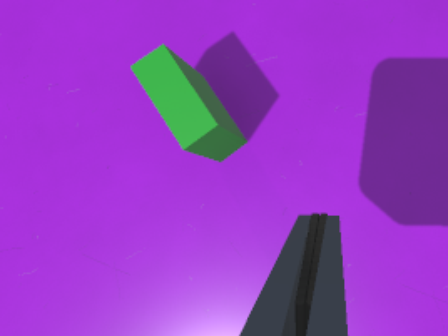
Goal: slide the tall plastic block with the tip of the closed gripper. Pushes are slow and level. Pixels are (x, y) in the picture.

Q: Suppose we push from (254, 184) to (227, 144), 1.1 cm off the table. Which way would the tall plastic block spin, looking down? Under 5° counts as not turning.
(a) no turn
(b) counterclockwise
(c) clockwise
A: a
